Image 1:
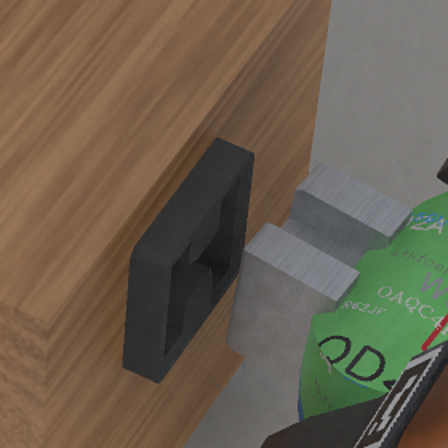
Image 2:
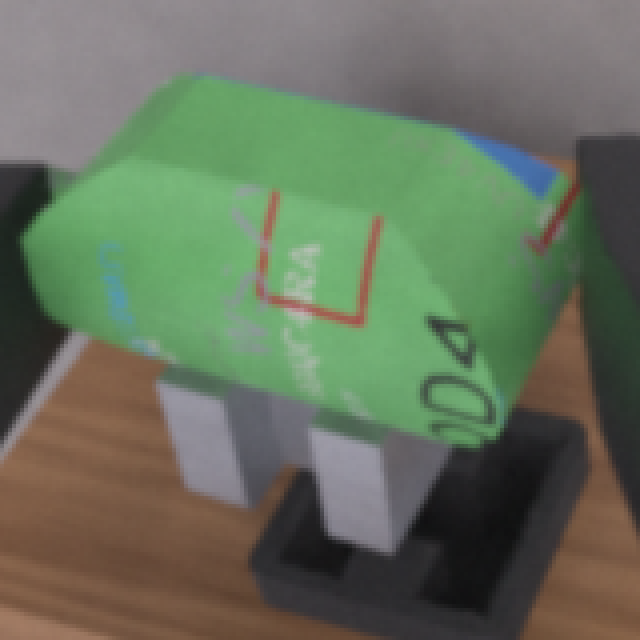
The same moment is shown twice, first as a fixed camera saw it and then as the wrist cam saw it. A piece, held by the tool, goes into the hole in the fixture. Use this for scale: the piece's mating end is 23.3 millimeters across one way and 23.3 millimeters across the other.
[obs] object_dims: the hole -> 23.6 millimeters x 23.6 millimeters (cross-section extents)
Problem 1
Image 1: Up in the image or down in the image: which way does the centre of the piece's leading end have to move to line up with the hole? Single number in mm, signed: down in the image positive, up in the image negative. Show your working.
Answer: Leading end at (271, 252), hole at (205, 268)
Gap along the axis ≈ 7.7 mm
Pushed straight in, it lands at (227, 233)
Its miss has a component of 41.4 px up in the image
Scale that way ≈ 6.35 px/mm
Offset = 41.4 / 6.35 = 6.5 mm
Answer: 6.5
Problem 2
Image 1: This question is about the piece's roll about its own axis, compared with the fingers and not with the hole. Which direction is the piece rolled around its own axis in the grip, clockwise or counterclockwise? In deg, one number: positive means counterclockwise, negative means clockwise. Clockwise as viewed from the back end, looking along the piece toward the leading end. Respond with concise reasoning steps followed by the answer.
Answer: Across its leading end, its midline runs from (234, 295) to (307, 210)
Square in the fingers, that would run from (233, 309) to (308, 195)
So it's rolled about 23° clockwise
Answer: -23
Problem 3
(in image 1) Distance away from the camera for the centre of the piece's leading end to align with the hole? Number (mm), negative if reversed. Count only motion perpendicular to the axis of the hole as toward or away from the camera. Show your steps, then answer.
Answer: Image 1: leading end at (271, 252), hole at (205, 268)
Image 2: leading end at (340, 444), hole at (420, 494)
Let g be the gap along the axis, d the offset away from image 1's camera, and s the offset downward in image 1
s ≈ -6.5 mm
In image 1 it looks 8.4 mm out along the axis: 0.96 g + 0.27 d = 8.4
In image 2 it looks 7.2 mm out along the axis: 0.62 g + 0.78 d + 0.07 s = 7.2
Solving: g = 7.7 mm, d = 3.7 mm
Answer: -3.7
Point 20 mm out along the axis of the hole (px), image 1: (319, 319)
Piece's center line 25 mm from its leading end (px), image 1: (407, 327)
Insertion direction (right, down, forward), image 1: [-0.87, -0.40, 0.28]
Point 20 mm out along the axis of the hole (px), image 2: (388, 370)
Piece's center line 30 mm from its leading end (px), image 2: (304, 225)
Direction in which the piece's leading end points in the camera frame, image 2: [0.06, 0.68, 0.73]
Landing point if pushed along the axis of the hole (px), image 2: (353, 489)
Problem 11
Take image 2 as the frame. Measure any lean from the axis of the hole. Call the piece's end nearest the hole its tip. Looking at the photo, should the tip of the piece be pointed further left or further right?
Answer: It should be pointed further right.
